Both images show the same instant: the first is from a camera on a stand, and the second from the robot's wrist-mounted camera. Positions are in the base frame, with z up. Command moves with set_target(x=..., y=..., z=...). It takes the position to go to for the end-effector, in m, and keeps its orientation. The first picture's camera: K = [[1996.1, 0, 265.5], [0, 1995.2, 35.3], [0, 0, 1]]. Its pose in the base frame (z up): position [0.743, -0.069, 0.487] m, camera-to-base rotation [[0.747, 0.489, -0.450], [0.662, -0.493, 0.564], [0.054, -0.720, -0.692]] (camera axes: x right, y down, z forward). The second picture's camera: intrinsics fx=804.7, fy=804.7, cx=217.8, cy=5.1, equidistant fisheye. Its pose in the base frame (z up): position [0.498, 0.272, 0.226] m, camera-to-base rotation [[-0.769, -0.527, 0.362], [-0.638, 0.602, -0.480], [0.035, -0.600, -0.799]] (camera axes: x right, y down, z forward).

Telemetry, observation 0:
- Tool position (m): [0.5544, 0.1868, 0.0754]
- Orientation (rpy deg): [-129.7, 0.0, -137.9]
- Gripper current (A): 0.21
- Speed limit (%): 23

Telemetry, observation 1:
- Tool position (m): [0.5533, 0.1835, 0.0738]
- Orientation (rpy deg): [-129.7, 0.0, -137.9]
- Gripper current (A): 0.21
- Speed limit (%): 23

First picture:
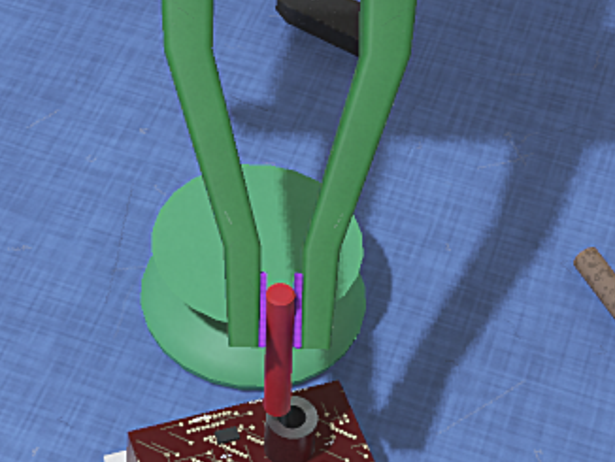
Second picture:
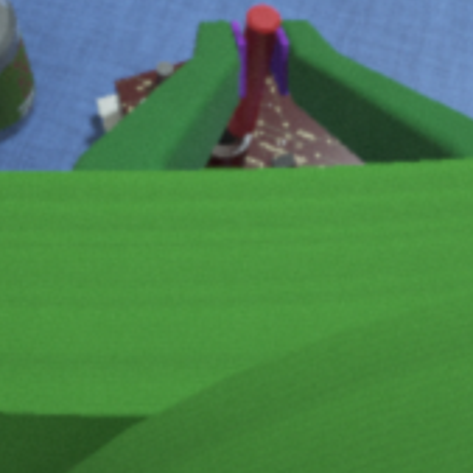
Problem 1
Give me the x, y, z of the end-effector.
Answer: [0.5533, 0.1835, 0.0738]

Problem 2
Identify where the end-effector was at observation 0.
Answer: [0.5544, 0.1868, 0.0754]

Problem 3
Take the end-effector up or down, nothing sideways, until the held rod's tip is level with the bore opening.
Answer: set_target(x=0.5533, y=0.1835, z=0.0696)
